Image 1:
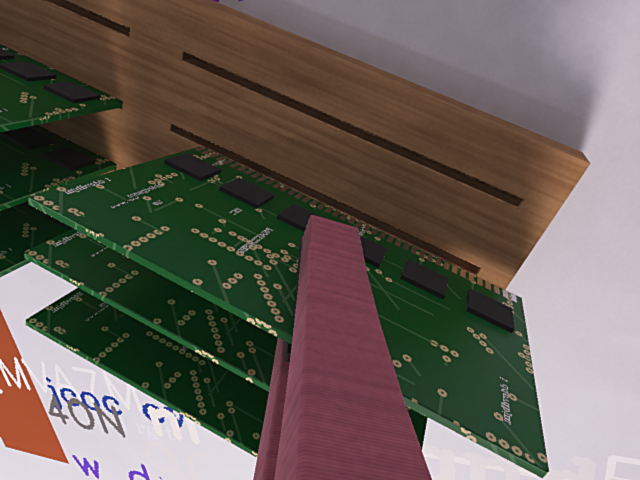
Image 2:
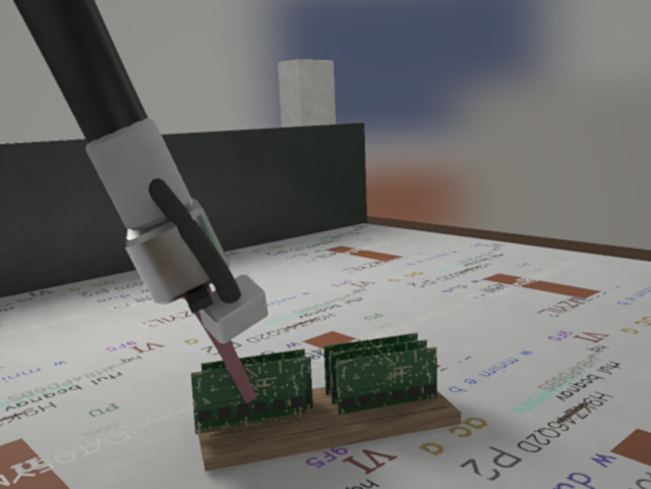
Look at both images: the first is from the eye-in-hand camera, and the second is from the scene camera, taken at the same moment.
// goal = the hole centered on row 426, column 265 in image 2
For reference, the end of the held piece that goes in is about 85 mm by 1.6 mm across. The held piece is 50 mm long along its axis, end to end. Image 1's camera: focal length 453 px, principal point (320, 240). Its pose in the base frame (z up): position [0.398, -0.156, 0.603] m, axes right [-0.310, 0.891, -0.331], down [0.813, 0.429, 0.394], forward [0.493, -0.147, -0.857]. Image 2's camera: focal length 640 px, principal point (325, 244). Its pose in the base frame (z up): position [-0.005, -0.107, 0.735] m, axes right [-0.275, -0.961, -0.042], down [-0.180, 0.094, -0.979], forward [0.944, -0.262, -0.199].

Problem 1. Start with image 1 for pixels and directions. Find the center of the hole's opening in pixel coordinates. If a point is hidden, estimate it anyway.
(316, 195)
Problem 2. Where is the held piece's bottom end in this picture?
(350, 219)
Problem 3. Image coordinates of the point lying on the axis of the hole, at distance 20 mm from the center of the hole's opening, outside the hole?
(283, 225)
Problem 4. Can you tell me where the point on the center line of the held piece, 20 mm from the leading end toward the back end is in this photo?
(324, 249)
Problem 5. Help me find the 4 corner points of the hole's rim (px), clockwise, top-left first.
(176, 126), (473, 264), (469, 271), (175, 133)
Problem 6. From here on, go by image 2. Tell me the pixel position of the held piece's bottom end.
(251, 425)
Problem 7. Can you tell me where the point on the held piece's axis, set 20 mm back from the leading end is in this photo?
(250, 401)
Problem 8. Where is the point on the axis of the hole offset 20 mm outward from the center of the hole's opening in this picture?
(264, 402)
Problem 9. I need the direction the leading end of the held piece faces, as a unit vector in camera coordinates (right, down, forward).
[0.02, 0.97, 0.25]
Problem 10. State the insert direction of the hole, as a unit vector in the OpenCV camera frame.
[0.04, 0.98, 0.20]
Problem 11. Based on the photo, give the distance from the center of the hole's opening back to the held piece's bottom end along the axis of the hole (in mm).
2.6
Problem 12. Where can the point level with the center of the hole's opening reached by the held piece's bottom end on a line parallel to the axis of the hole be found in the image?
(251, 428)
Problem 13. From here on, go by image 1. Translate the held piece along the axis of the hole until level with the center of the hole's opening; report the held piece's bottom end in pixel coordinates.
(353, 216)
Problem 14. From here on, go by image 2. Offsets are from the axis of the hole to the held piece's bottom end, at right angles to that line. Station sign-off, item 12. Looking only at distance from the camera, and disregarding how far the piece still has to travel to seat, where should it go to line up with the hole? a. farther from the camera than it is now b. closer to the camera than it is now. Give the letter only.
a
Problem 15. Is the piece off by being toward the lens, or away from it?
Toward the lens, 0.8 mm.
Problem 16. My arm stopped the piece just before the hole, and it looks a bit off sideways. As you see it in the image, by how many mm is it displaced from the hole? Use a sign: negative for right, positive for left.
+10.6 mm
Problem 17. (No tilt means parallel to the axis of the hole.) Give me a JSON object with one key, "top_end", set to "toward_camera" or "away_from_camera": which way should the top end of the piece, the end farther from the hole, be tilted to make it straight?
{"top_end": "away_from_camera"}
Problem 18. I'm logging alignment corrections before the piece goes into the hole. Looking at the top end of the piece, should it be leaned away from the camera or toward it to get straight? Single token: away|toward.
away
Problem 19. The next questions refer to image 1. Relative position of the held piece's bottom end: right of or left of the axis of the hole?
Right
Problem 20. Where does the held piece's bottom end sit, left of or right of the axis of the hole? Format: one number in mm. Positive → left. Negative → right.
-9.8
